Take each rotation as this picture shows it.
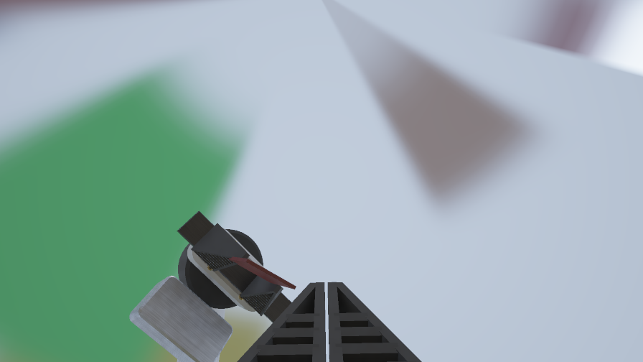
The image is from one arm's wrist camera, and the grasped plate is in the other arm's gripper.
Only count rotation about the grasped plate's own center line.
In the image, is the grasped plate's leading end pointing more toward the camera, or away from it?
Toward

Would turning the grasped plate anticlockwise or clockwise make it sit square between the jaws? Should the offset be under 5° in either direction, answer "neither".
Clockwise
